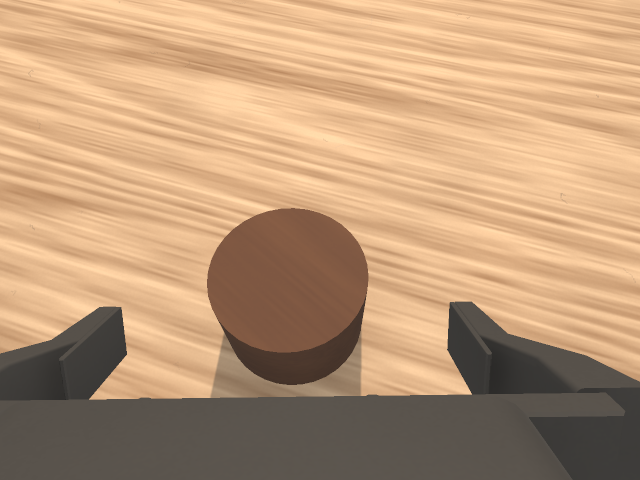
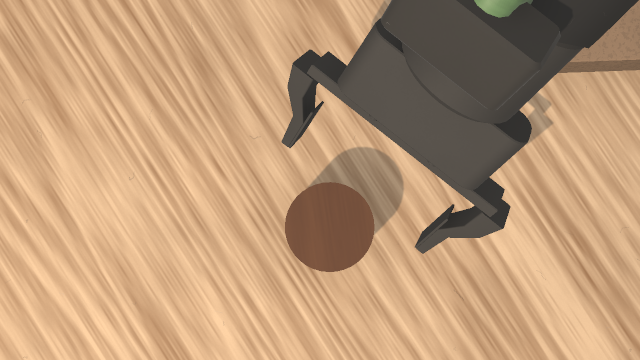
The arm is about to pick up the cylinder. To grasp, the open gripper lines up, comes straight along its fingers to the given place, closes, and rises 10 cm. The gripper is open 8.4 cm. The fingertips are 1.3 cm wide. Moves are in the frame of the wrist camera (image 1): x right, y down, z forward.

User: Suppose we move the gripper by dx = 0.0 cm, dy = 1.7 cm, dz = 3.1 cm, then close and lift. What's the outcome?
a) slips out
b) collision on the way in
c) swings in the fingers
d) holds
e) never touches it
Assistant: a

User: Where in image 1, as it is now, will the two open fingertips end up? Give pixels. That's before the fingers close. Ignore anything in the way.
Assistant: (164, 365) and (423, 362)

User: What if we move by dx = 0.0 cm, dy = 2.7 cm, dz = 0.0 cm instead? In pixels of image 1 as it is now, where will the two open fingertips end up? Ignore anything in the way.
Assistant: (124, 436) and (448, 432)

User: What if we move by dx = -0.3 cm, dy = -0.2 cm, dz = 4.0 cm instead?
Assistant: (161, 301) and (407, 298)
